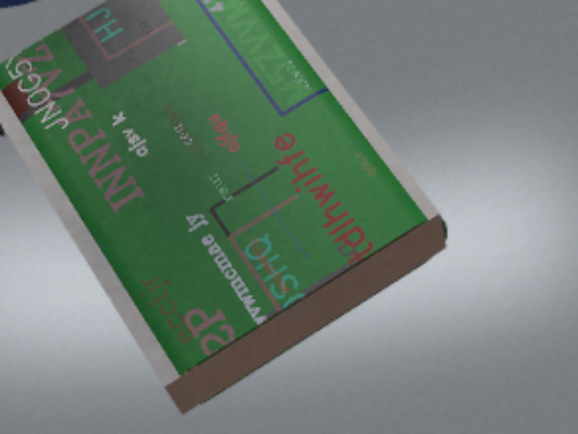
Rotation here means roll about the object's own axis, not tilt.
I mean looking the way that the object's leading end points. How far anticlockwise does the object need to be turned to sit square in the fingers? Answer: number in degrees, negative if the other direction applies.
5.8
